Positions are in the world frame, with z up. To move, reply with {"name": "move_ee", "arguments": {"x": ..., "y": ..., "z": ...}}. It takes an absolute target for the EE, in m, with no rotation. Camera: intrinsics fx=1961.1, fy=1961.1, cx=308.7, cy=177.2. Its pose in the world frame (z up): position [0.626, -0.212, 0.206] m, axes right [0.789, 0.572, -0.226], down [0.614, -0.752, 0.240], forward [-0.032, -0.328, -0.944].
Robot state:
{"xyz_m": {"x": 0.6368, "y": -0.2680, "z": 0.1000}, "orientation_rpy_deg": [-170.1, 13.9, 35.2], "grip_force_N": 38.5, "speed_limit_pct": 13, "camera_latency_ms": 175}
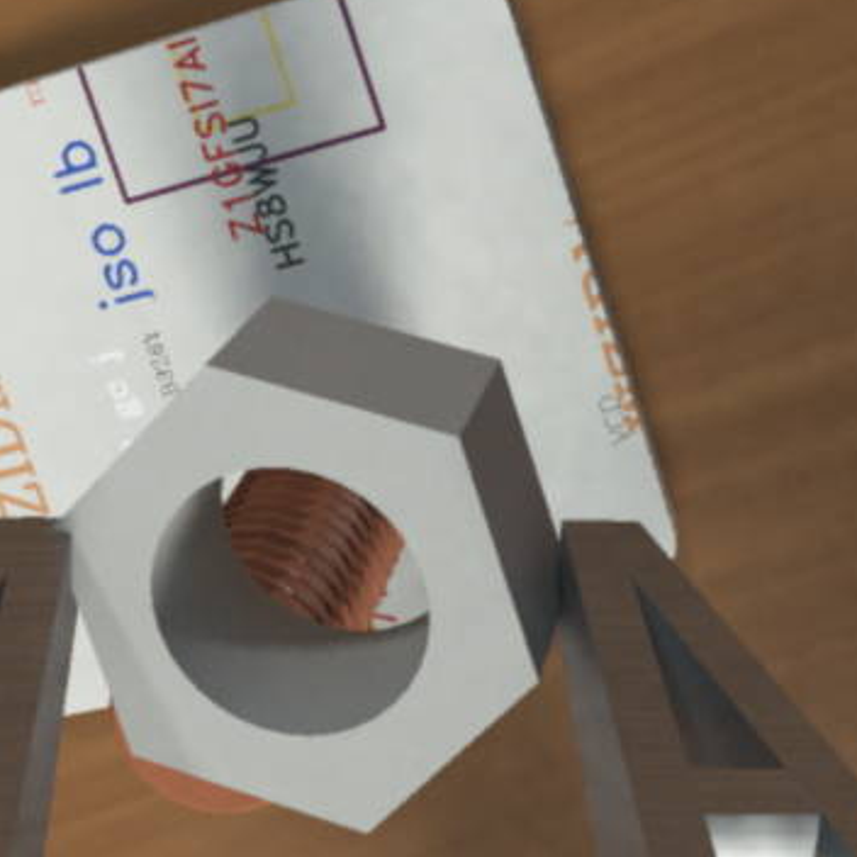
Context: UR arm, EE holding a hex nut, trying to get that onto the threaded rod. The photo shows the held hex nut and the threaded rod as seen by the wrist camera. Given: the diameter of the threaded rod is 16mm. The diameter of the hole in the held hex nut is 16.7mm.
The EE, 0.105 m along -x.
{"name": "move_ee", "arguments": {"x": 0.5318, "y": -0.2680, "z": 0.1000}}
